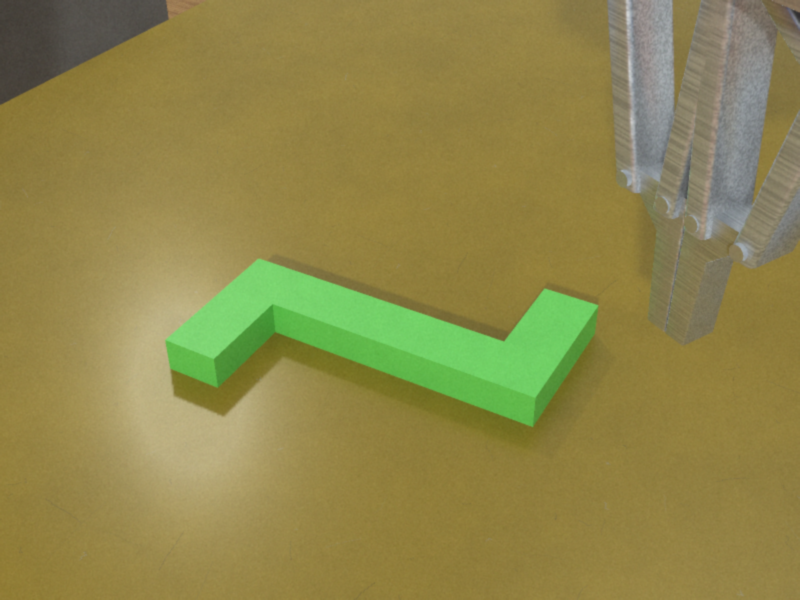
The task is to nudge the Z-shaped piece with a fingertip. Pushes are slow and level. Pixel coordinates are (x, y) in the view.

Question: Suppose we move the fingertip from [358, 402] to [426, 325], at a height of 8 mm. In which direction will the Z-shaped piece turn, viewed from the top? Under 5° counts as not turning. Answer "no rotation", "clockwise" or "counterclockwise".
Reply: counterclockwise
